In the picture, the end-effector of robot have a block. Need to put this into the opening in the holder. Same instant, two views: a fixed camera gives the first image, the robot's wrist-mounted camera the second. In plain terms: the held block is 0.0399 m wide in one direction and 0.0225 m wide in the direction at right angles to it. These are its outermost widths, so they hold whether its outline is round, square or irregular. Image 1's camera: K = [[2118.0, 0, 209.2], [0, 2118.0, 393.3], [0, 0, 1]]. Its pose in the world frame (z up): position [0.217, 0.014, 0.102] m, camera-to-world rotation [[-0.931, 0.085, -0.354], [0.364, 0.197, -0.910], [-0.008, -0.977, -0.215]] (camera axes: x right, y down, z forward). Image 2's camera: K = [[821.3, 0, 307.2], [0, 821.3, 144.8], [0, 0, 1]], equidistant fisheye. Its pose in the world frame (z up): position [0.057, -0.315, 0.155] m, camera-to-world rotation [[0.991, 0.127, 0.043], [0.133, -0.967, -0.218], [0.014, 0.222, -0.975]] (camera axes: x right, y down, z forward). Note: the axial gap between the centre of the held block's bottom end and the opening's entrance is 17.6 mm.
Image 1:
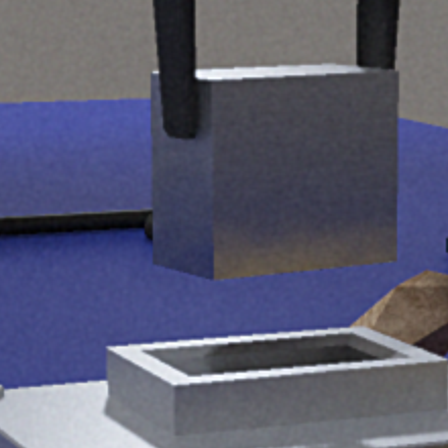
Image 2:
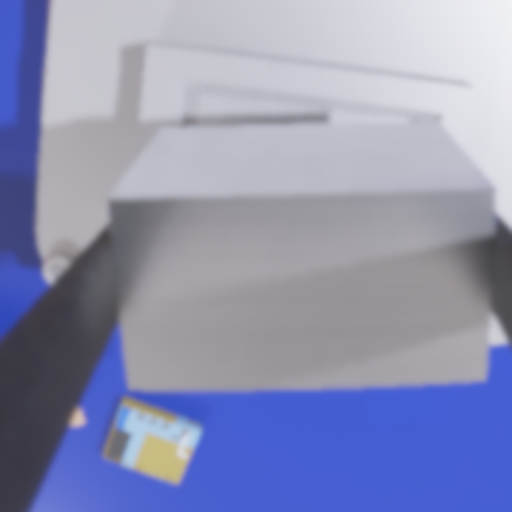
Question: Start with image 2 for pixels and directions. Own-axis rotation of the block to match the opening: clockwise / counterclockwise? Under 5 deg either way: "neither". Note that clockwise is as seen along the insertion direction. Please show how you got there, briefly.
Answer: Across its leading end, its midline runs from (166, 202) to (437, 195)
Matched to the opening, that would run from (166, 182) to (435, 216)
So it's rolled about 9° counterclockwise
=> Clockwise
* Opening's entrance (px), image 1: (274, 353)
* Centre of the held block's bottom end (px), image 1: (275, 263)
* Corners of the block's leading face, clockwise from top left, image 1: (152, 264), (330, 247), (396, 261), (213, 280)
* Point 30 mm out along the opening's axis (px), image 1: (274, 196)
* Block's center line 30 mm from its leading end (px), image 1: (274, 102)
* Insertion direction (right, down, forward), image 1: [0.01, 0.98, 0.21]
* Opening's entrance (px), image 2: (298, 176)
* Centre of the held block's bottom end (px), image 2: (302, 199)
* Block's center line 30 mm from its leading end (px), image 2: (304, 276)
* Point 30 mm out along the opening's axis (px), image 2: (298, 235)
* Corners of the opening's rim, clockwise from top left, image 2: (183, 91), (430, 123), (406, 256), (170, 227)
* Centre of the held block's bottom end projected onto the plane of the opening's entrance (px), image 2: (301, 169)
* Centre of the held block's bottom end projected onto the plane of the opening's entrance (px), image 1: (275, 355)
